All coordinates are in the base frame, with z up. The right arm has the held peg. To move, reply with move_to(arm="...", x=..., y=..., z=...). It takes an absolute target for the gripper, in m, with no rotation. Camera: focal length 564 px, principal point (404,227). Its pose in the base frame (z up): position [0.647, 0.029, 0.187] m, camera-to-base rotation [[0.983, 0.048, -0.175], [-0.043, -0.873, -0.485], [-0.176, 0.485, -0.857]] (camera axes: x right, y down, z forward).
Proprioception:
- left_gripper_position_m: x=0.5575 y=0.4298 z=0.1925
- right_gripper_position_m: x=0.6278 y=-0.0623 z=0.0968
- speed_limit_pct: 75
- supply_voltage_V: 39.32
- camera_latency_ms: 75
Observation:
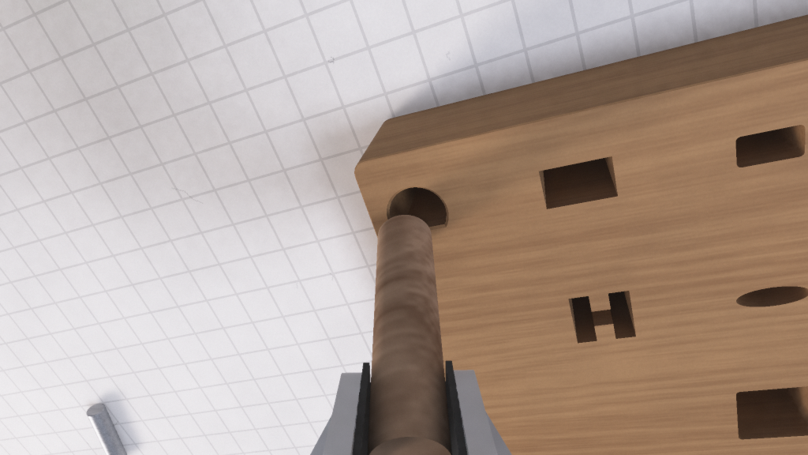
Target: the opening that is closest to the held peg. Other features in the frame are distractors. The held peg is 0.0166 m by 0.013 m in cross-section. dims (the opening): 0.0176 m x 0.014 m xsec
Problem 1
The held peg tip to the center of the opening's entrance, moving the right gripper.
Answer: move_to(arm="right", x=0.6316, y=-0.0554, z=0.0945)

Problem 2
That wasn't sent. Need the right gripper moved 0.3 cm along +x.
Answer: move_to(arm="right", x=0.6308, y=-0.0623, z=0.0968)
